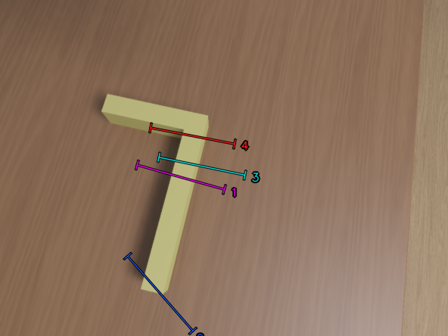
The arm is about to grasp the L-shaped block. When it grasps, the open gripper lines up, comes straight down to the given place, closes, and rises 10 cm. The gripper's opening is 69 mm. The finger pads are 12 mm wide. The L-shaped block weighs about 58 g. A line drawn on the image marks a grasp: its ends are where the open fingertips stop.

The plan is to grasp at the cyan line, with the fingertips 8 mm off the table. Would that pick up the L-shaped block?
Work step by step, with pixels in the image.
Open fingertips: (158, 157) and (244, 175)
Way in: clear.
The fingers overlap it by 13 mm from their tips.
Width at the pads: 15 mm
Once gripped, the pads press on it head-on.
Weight: about 58 g
Center of mass: (168, 170), 16 mm horizontally from the middle of where it's gripped
The pads can hold that.
Answer: Yes
